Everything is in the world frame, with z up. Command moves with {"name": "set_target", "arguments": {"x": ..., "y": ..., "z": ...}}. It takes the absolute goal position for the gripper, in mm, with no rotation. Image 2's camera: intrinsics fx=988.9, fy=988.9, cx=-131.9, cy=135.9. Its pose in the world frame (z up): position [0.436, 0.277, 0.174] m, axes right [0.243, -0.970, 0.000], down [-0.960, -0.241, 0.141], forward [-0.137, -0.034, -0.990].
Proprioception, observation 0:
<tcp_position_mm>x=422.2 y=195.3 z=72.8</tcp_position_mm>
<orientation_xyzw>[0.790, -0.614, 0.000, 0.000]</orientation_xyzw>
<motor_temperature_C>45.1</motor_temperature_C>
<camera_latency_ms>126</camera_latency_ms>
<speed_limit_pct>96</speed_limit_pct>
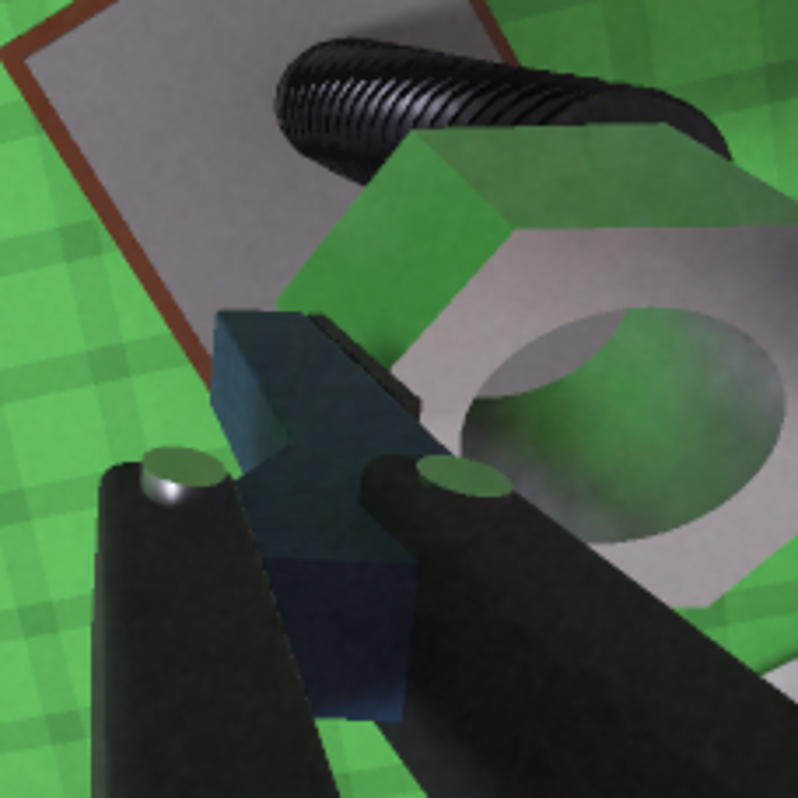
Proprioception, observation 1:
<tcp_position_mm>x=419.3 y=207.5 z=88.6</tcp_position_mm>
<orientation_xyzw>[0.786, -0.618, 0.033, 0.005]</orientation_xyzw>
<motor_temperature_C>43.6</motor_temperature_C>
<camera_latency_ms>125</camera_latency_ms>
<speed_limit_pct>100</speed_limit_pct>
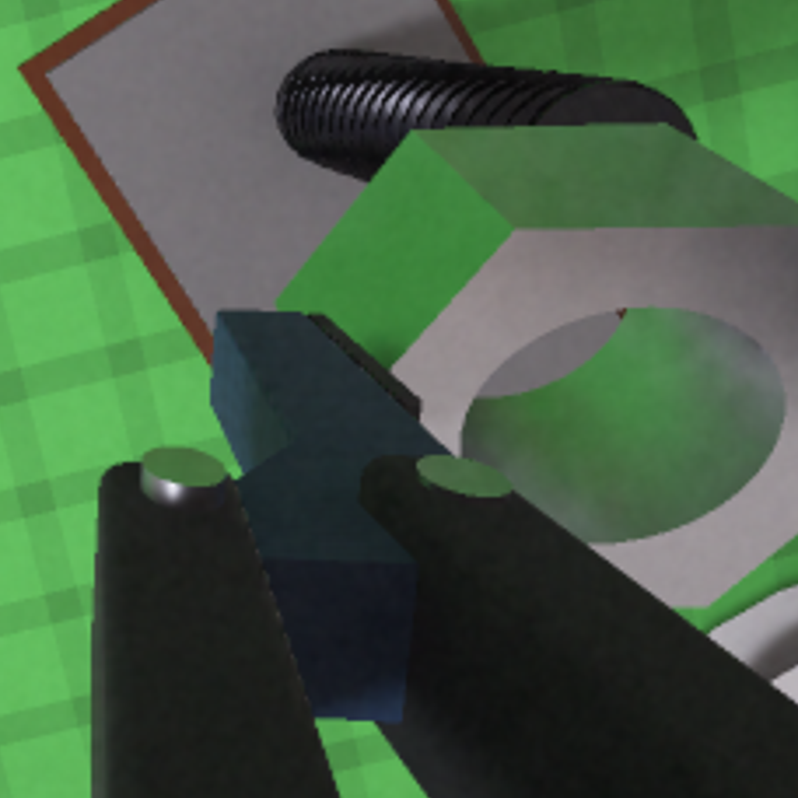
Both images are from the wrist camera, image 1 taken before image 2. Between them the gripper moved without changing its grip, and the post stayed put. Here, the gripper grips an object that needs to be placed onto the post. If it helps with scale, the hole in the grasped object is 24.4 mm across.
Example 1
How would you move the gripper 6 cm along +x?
{"name": "set_target", "arguments": {"x": 479.3, "y": 207.5, "z": 88.6}}
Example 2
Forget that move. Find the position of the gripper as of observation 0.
x=422.2 y=195.3 z=72.8
